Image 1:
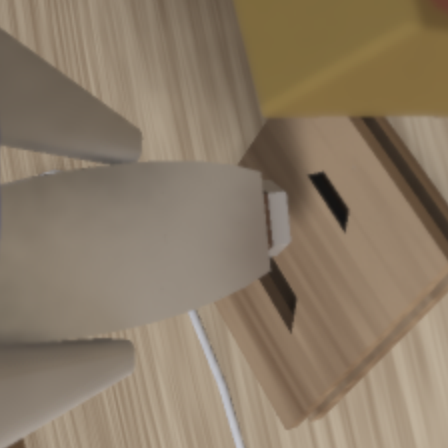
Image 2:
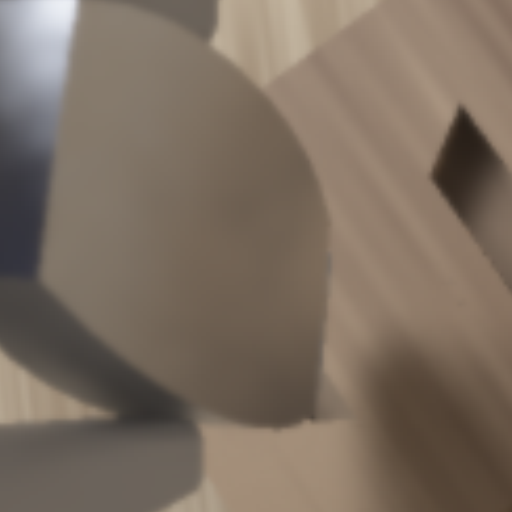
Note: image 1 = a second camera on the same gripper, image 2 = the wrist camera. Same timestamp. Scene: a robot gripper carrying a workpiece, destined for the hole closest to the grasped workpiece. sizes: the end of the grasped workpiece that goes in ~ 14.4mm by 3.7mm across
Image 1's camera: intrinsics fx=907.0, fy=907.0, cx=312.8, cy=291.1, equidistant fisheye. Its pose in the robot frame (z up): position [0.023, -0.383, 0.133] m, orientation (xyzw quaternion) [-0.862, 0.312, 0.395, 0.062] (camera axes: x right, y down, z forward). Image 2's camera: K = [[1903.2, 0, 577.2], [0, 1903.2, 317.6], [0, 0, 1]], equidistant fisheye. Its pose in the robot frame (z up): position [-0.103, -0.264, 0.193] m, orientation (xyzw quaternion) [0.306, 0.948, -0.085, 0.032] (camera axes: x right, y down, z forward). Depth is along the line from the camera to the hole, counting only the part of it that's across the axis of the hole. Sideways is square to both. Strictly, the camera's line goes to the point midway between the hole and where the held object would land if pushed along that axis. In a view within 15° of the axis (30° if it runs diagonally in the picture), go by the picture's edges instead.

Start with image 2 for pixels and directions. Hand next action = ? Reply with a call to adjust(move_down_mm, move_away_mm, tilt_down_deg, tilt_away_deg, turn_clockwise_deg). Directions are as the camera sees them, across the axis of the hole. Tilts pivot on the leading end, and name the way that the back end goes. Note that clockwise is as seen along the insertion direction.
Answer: adjust(3.9, 1.8, 1, -2, -39)
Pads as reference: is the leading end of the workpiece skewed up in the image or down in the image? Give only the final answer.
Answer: down
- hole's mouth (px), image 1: [331, 197]
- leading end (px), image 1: [282, 217]
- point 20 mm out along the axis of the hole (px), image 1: [250, 204]
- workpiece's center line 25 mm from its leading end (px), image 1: [174, 234]
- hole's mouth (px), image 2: [299, 370]
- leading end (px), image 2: [307, 329]
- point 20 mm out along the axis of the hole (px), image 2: [243, 344]
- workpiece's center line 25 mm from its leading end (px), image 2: [226, 277]
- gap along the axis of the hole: 10.1 mm
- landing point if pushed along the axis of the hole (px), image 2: [332, 342]
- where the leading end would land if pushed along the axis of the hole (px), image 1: [320, 212]
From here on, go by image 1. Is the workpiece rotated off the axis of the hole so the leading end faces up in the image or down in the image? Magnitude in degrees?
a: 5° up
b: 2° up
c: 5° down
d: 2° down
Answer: b
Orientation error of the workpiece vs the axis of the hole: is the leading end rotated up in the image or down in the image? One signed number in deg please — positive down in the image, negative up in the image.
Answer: -2
